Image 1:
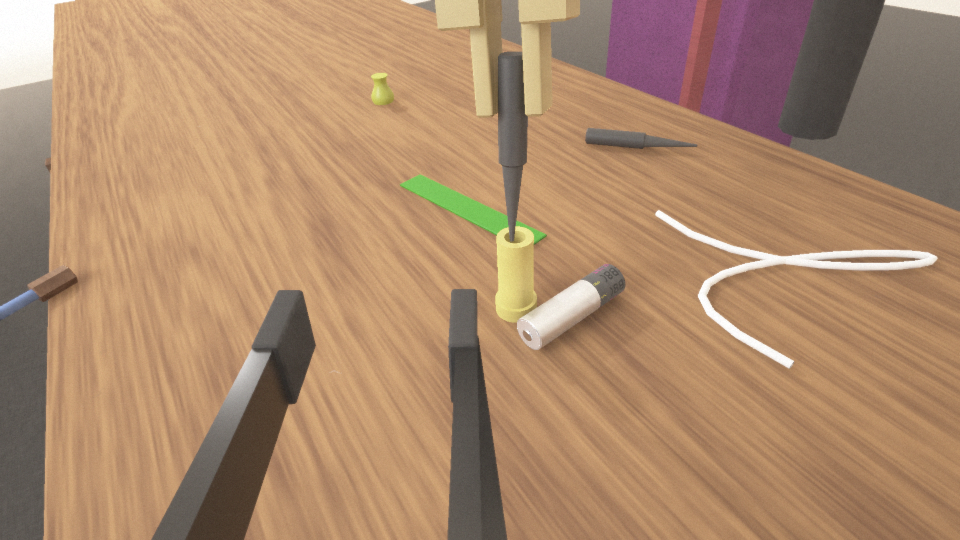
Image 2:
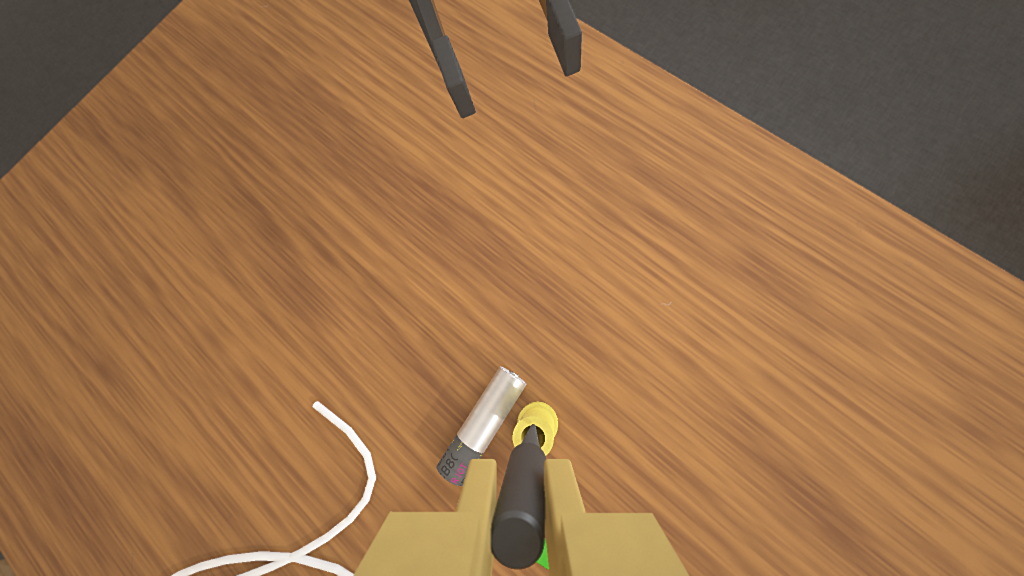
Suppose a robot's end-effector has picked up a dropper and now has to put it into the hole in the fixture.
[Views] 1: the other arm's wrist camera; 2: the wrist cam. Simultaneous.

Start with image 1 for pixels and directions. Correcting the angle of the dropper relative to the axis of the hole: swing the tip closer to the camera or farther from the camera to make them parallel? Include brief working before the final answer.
If it were straight, the dropper would be seen about 54° from end-on
It's seen about 62° from end-on
Its back end leans 62 - 54 = 8° farther from the camera, so its tip points closer to the camera
So: farther
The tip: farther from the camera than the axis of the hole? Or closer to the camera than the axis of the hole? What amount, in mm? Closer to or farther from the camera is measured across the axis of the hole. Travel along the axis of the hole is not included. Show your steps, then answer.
Tip at (511, 240), hole at (515, 236)
Gap along the axis ≈ 1.5 mm
Pushed straight in, it lands at (511, 243)
Its miss has a component of 6.0 px closer to the camera
Scale that way ≈ 1.17 px/mm
Offset = 6.0 / 1.17 = 5.1 mm
So: 5.1 mm closer
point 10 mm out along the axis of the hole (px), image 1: (514, 220)
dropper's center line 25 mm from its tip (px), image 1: (512, 193)
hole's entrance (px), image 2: (533, 437)
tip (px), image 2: (533, 426)
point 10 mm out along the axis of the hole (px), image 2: (531, 442)
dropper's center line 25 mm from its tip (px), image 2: (530, 445)
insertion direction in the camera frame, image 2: [0.11, 0.20, 0.97]
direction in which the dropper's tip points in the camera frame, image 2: [0.10, 0.06, 0.99]
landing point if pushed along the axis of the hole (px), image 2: (533, 425)
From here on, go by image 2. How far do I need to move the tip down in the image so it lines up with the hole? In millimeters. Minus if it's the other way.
5.4
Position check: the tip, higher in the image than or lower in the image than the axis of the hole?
higher
